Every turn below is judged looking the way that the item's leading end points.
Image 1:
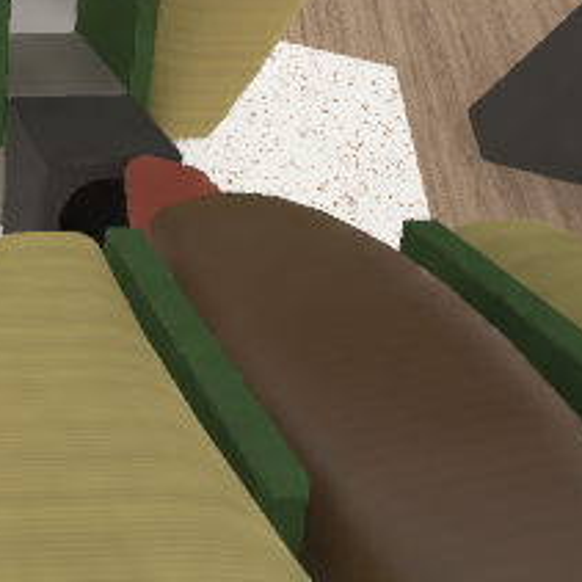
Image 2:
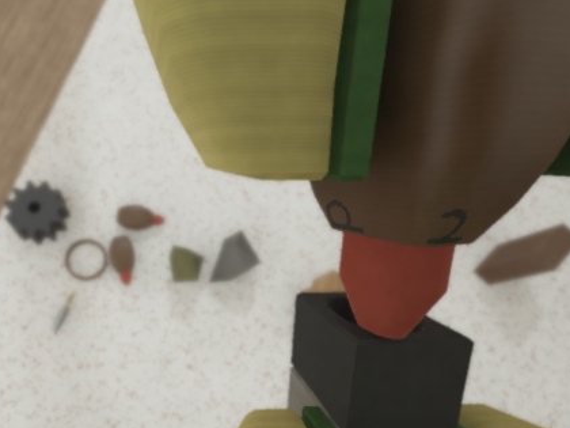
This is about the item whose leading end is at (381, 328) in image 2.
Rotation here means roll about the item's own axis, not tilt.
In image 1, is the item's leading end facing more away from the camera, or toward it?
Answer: away
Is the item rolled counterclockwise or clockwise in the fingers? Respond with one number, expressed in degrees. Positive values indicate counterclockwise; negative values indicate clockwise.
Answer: 14
